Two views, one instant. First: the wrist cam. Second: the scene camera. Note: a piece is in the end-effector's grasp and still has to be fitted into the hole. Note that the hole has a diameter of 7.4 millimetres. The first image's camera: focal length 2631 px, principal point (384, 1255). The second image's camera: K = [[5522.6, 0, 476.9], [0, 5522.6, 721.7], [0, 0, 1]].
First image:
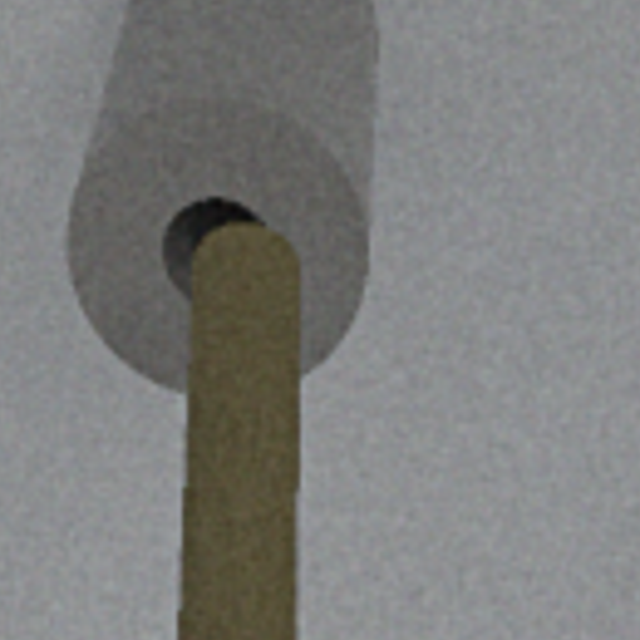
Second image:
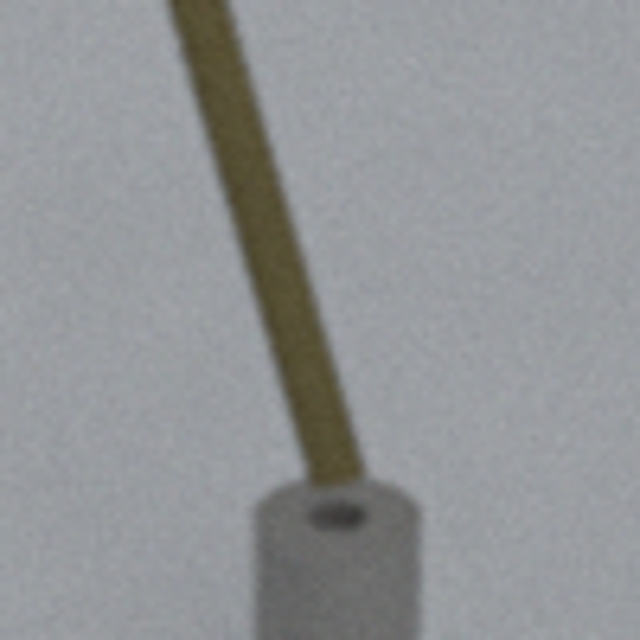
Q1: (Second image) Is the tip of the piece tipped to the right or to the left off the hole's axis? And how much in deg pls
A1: right, 16°

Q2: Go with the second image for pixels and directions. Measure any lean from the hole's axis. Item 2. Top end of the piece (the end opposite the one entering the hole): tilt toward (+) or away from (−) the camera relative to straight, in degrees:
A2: -9°

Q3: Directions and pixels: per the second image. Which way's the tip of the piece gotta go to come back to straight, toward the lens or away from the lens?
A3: Away

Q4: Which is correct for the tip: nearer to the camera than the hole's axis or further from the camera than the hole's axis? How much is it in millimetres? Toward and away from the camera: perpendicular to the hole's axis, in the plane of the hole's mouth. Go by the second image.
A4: nearer, 2.8 mm

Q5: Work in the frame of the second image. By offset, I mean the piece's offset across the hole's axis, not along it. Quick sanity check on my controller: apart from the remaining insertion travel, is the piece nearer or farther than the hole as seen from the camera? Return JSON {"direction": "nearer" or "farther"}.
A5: {"direction": "nearer"}
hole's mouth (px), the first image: (217, 254)
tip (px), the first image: (246, 268)
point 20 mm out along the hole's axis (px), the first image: (198, 377)
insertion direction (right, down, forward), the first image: [0.01, -0.66, 0.75]
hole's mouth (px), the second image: (337, 516)
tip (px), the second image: (338, 477)
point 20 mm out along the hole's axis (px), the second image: (338, 367)
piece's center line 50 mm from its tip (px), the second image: (220, 78)
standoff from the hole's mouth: 6.9 mm
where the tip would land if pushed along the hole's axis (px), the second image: (337, 529)
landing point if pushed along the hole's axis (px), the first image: (252, 229)

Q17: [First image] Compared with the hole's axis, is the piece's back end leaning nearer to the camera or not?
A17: no
